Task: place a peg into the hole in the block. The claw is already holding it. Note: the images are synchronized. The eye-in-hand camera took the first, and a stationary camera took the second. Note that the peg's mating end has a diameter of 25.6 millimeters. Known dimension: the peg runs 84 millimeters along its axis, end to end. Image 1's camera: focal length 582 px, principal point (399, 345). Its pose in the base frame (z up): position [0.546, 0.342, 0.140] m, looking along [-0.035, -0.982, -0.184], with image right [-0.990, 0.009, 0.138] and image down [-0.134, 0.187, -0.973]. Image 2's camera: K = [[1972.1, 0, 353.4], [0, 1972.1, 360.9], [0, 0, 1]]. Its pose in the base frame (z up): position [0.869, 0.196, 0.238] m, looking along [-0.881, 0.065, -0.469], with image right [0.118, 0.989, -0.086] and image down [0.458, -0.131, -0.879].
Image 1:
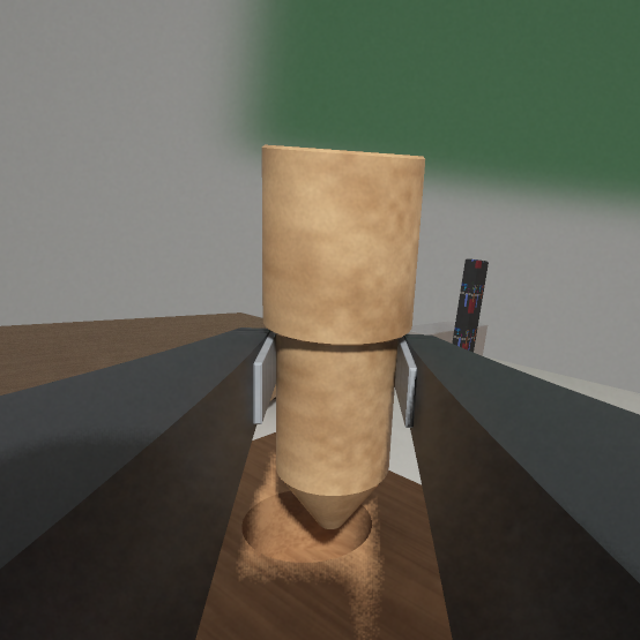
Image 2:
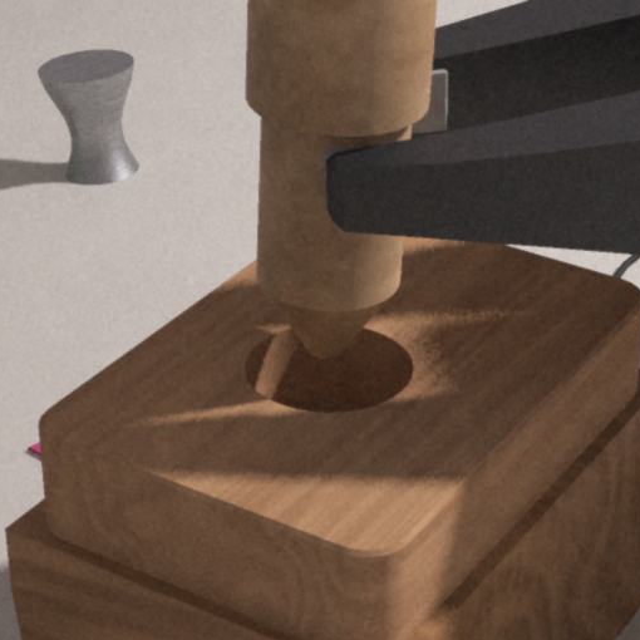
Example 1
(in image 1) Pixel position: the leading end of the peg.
(330, 521)
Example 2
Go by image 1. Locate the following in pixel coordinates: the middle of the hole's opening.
(308, 522)
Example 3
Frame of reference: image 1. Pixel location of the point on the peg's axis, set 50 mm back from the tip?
(338, 319)
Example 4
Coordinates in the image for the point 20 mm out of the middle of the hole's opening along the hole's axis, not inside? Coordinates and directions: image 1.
(310, 445)
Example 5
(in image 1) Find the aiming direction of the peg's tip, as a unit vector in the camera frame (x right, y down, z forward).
[-0.07, 0.95, 0.31]
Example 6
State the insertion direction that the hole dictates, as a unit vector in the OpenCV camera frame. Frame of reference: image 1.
[-0.07, 0.96, 0.27]
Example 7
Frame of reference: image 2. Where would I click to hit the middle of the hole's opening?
(329, 366)
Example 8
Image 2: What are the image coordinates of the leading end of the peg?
(324, 350)
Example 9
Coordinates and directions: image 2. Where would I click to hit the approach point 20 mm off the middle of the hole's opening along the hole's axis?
(329, 268)
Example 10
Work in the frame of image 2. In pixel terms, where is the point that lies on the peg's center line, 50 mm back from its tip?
(337, 95)
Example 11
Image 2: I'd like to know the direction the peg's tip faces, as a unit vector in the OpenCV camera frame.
[-0.05, 0.85, 0.52]
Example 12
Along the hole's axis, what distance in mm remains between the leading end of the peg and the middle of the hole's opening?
0 mm
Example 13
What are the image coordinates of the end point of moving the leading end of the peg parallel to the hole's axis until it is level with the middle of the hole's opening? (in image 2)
(324, 351)
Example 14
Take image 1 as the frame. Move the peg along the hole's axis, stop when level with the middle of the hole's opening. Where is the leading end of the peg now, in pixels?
(330, 522)
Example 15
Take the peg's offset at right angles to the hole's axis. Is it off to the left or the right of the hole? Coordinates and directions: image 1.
right
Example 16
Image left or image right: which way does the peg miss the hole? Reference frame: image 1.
Image right
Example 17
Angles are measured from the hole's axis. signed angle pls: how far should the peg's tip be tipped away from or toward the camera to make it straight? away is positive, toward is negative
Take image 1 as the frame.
-2°
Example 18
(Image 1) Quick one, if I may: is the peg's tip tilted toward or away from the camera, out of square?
Away
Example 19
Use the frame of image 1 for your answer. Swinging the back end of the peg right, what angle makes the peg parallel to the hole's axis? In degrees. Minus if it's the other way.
0
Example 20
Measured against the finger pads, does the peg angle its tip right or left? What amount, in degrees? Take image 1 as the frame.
0°
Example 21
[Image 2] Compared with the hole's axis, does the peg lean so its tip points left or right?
left
